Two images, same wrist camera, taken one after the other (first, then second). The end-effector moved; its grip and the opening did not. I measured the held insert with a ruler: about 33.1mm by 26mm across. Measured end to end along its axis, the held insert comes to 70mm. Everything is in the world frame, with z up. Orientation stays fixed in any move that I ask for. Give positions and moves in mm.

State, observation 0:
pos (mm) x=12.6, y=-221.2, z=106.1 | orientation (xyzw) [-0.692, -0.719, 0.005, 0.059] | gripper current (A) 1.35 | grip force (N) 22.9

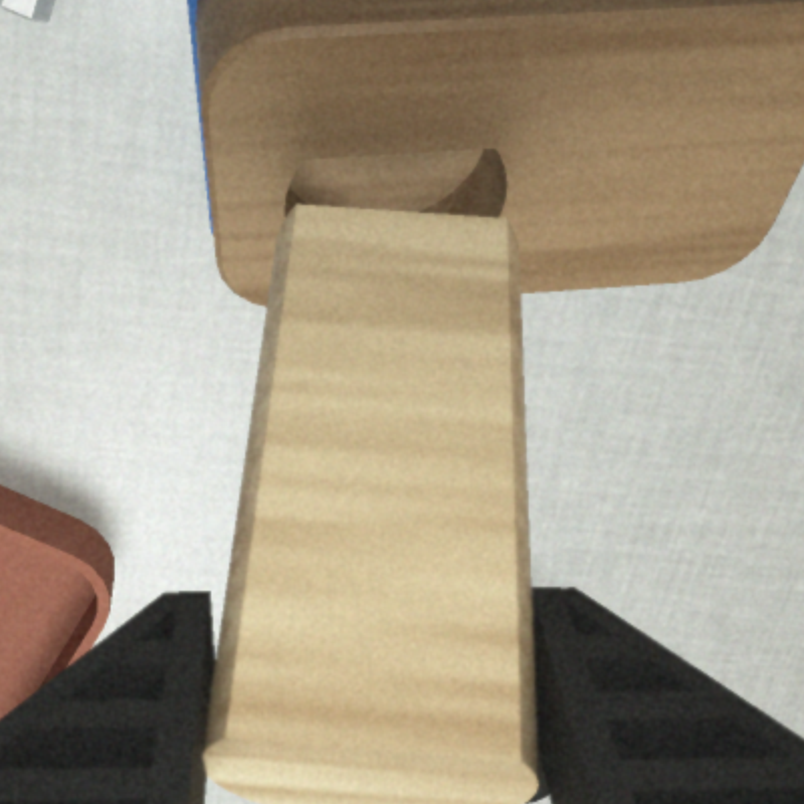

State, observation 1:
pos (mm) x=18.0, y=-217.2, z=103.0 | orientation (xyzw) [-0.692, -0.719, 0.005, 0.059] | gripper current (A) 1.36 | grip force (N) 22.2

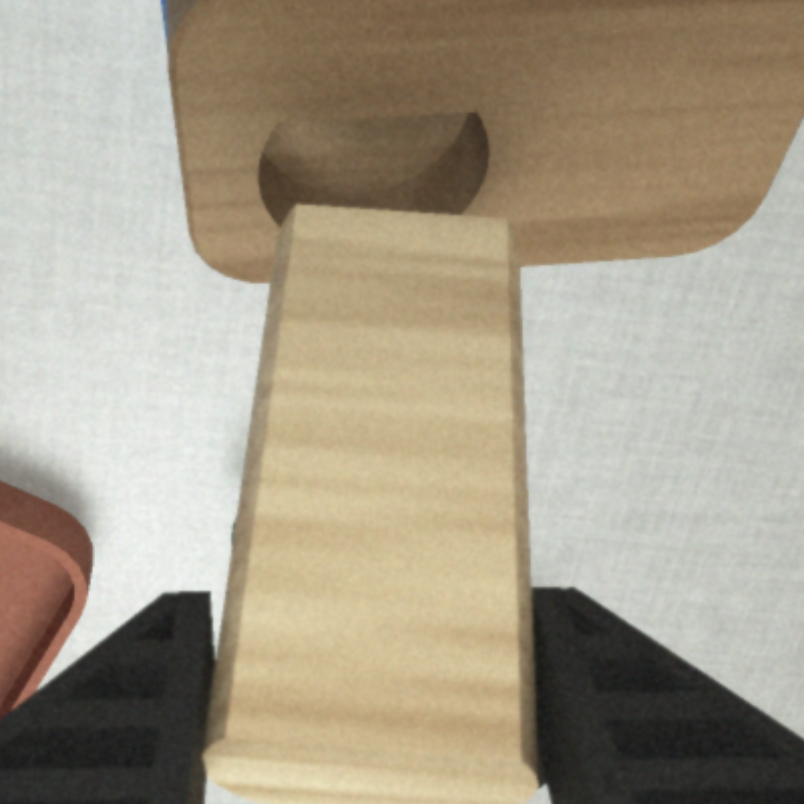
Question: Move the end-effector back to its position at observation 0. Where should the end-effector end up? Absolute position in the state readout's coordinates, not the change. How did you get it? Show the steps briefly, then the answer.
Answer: Now at x=18.0, y=-217.2, z=103.0
Move by x=-5.4, y=-4.0, z=3.1
x: 18.0 - 5.4 = 12.6
y: -217.2 - 4.0 = -221.2
z: 103.0 + 3.1 = 106.1
Final answer: x=12.6, y=-221.2, z=106.1
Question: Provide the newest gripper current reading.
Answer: 1.36 A
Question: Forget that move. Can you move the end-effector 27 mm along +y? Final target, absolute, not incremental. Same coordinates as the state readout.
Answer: x=18.0, y=-190.2, z=103.0
